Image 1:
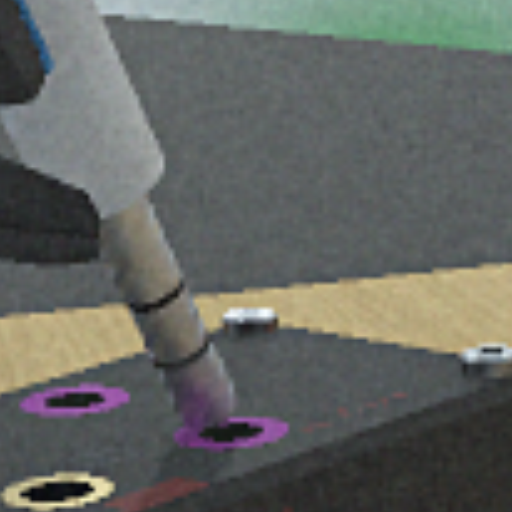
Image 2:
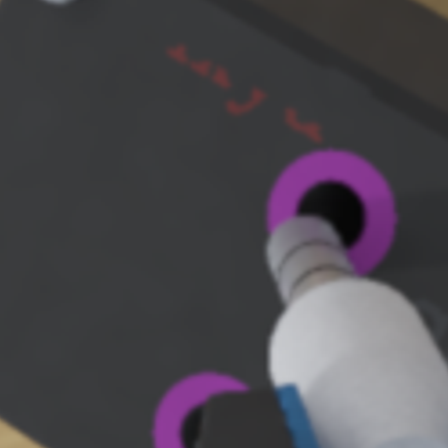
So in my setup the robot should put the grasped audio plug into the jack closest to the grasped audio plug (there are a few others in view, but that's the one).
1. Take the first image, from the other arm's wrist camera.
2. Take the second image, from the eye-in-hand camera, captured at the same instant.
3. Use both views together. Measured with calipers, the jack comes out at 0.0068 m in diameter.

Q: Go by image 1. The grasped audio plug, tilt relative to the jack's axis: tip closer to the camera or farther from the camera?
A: Farther
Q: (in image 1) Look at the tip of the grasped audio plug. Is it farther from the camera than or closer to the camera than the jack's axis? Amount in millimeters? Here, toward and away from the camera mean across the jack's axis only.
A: 3.0 mm farther
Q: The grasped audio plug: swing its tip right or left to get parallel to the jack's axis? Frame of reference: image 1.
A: Left
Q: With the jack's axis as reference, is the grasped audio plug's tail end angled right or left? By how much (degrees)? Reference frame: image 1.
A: 17 deg left
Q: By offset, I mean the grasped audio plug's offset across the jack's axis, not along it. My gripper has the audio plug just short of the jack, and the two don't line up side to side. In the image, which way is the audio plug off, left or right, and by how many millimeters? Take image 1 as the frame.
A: Left, 1.8 mm
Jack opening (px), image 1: (231, 432)
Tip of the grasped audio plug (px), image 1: (211, 415)
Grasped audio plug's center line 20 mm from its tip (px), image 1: (141, 264)
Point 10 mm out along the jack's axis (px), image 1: (224, 337)
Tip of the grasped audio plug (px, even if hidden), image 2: (301, 247)
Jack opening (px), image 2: (331, 217)
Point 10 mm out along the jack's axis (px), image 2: (294, 229)
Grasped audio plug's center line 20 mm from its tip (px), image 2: (331, 315)
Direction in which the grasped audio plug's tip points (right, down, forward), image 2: [-0.01, -0.37, 0.93]
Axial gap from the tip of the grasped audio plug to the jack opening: 1.2 mm
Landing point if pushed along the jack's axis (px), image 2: (306, 245)
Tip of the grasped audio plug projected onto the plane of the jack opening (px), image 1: (212, 426)
